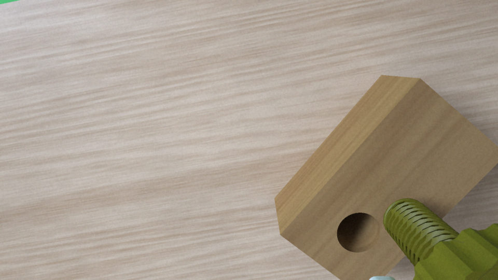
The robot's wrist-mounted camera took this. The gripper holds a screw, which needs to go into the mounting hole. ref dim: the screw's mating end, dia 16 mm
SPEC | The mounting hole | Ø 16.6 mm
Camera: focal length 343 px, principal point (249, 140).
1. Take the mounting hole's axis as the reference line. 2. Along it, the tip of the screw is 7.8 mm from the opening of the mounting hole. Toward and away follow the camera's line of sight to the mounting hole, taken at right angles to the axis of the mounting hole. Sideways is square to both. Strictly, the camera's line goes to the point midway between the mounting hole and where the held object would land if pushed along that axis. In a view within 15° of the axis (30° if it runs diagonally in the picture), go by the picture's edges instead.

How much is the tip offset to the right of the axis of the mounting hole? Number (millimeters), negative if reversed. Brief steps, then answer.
Tip at (404, 218), mounting hole at (358, 232)
Gap along the axis ≈ 7.8 mm
Pushed straight in, it lands at (395, 209)
Its miss has a component of 43.9 px to the right
Scale that way ≈ 2.69 px/mm
Offset = 43.9 / 2.69 = 16.3 mm
Final answer: 16.3
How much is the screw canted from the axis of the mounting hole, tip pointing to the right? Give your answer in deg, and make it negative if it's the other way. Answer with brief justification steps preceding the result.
Tip at (404, 218)
30 mm back along its center line: (453, 267)
If it were straight, that would be at (453, 267)
The difference has a component of 0.0 px to the right
At about 3.87 px/mm, that's 0.0 / 3.87 = 0.0 mm
Its back end leans asin(0.0 / 30) = 0° that way
Final answer: 0
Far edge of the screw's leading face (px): (416, 232)
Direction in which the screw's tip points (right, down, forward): [0.01, -0.22, 0.98]
